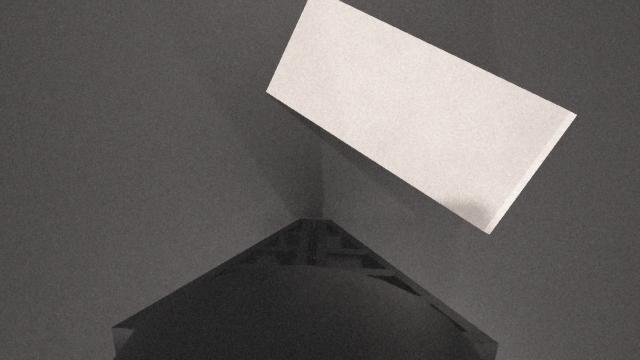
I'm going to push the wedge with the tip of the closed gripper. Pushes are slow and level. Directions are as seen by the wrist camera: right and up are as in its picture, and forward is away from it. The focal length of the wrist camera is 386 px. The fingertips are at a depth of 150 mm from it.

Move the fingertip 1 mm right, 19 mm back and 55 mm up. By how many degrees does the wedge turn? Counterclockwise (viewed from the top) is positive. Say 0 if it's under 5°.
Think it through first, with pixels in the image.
The push goes from (314, 232) to (317, 78).
In the image, it goes mostly up.
The center of mass is at (419, 113). Projected to the push's height, it's at (412, 109).
The push's line passes left of the center of mass.
Pushing up, left of the center of mass, turns it clockwise.
Answer: -30
